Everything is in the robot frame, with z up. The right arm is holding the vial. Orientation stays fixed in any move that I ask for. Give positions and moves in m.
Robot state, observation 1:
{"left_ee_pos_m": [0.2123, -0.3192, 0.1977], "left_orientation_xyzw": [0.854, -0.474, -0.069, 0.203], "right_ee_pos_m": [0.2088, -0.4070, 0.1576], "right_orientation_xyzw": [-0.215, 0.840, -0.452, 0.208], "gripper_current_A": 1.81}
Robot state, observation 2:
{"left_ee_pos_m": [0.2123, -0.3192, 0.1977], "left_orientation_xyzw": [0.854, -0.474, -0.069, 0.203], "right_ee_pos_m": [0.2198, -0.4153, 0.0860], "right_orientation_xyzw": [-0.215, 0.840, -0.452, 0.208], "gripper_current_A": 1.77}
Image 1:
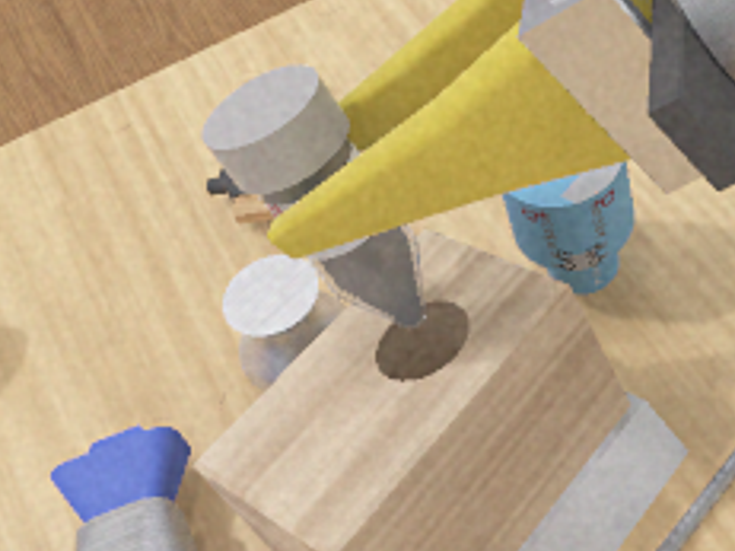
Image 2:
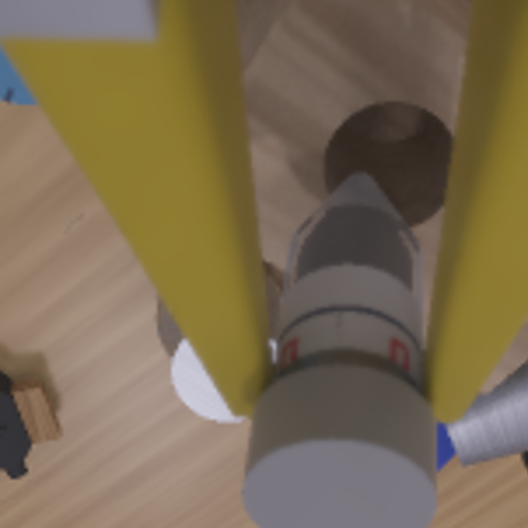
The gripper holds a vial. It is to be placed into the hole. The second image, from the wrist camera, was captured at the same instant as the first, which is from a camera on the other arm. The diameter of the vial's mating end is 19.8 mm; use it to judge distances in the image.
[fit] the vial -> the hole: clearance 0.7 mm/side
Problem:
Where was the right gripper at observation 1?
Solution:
[0.2088, -0.4070, 0.1576]
